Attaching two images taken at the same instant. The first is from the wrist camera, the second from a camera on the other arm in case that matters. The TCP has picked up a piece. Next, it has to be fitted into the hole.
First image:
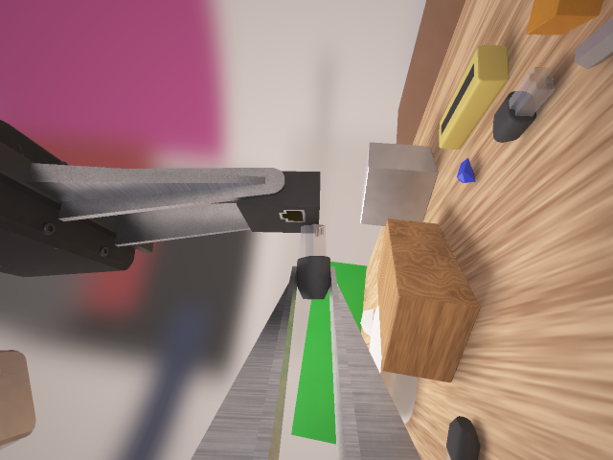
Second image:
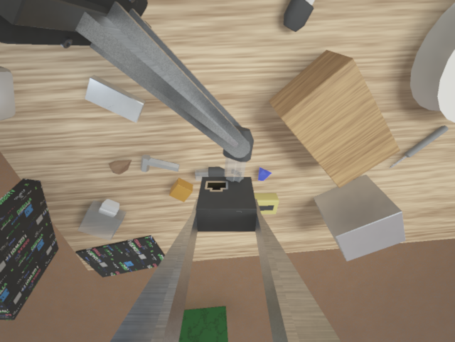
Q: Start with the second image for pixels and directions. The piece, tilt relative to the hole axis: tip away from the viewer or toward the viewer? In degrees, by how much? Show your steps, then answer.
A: If it were straight, the piece would be seen about 59° from end-on
It's seen about 61° from end-on
Its tail end leans 61 - 59 = 2° away from the viewer, so its tip points toward the viewer
Answer: toward, 2°
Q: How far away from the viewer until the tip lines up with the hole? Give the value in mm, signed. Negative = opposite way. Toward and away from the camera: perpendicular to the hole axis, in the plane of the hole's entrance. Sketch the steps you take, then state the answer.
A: The second image: tip at (233, 177), hole at (216, 185)
The first image: tip at (313, 226), hole at (294, 216)
Let g be the gap along the axis, d the offset away from the second image's camera, and s the offset to the right in the second image
s ≈ 10.9 mm
In the second image it looks 4.8 mm out along the axis: 0.84 g + 0.54 d - 0.02 s = 4.8
In the first image it looks 9.0 mm across the axis (right is positive): 1.0 d + 0.09 s = 9.0
Solving: g = 0.8 mm, d = 8.0 mm
Answer: -8.0
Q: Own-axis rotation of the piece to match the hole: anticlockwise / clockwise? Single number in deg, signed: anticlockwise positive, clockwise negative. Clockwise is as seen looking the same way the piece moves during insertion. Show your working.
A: Across its tip, its midline runs from (226, 174) to (241, 180)
Matched to the hole, that would run from (224, 176) to (242, 178)
So it's rolled about 31° clockwise
Answer: 31
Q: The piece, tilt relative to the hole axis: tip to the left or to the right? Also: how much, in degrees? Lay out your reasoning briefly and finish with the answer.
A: Tip at (233, 177)
30 mm back along its center line: (239, 134)
If it were straight, that would be at (234, 134)
The difference has a component of 5.7 px to the right
At about 1.67 px/mm, that's 5.7 / 1.67 = 3.4 mm
Its tail end leans asin(3.4 / 30) = 7° that way, so its tip points to the left
Answer: left, 7°
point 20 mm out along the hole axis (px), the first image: (292, 260)
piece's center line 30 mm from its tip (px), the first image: (313, 291)
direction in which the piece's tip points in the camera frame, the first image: [0.00, -0.97, 0.23]
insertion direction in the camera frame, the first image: [0.03, -0.94, 0.34]
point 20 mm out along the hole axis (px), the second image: (215, 156)
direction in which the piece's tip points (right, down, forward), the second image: [-0.11, 0.88, 0.46]
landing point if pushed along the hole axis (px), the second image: (233, 178)
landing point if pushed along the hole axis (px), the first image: (313, 225)
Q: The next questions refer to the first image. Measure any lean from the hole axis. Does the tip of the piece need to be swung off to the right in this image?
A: Yes.
